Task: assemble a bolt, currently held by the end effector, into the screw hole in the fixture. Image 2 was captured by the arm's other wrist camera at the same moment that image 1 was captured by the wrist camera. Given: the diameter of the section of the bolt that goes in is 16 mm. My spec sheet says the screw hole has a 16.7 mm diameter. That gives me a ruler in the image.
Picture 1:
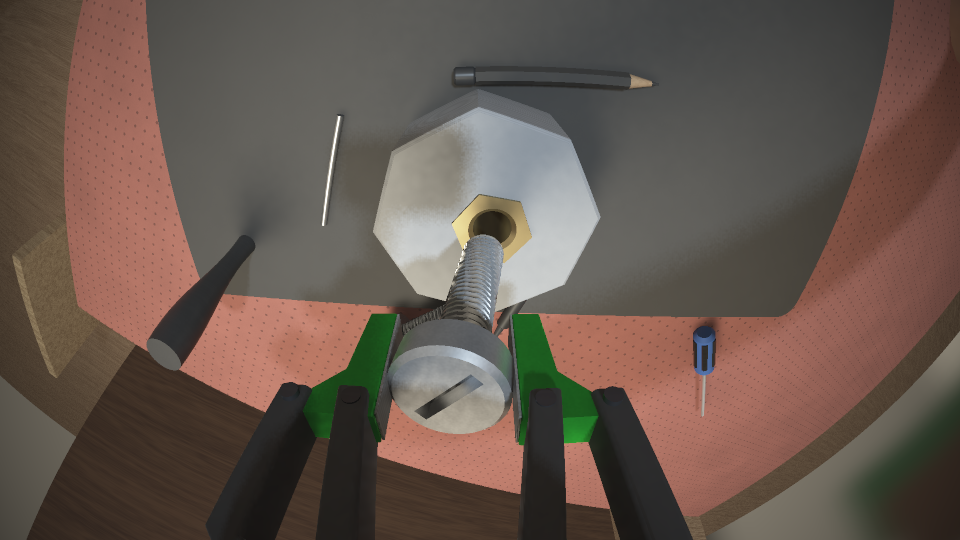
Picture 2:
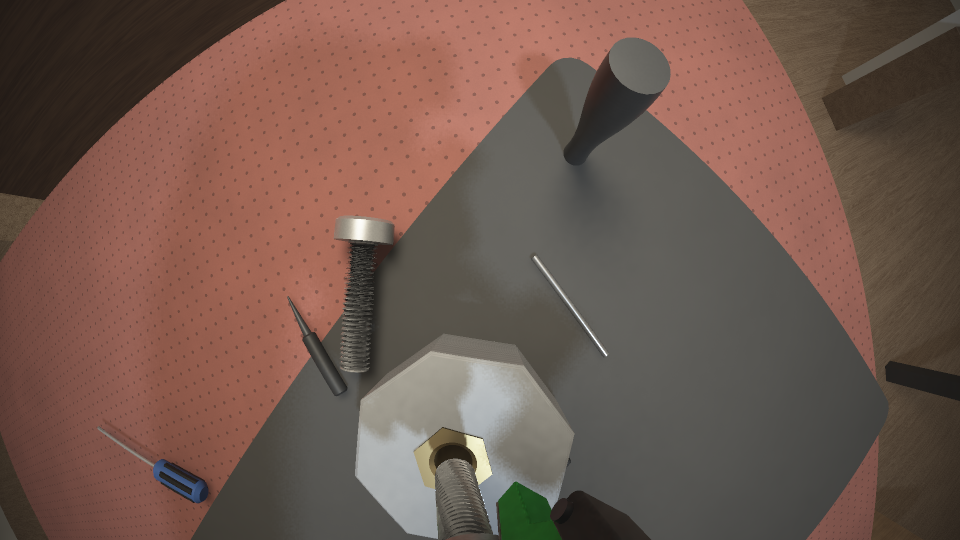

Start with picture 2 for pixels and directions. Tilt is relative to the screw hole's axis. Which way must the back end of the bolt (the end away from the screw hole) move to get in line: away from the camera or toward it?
Away from the camera
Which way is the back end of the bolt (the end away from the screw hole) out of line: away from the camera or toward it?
Toward it
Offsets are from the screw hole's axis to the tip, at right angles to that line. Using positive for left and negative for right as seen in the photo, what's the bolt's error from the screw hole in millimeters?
-1.6 mm
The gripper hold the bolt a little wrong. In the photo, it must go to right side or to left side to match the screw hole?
Left side
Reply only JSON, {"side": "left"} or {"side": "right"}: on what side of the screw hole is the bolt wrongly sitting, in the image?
{"side": "right"}
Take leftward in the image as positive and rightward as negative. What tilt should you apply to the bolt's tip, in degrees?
-8°
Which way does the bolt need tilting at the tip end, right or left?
Right
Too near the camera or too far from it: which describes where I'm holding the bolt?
Too near the camera.
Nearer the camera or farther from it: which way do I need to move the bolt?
Farther from it.
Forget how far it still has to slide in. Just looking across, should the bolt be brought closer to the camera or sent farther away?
farther away
